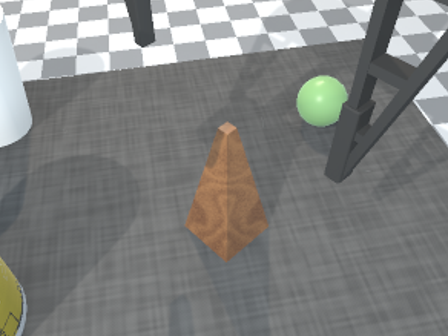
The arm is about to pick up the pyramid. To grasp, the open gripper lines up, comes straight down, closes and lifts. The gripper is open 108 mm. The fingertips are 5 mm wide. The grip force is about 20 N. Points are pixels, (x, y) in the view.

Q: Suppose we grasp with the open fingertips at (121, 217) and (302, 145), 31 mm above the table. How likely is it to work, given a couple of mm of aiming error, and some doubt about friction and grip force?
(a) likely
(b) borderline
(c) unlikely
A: b
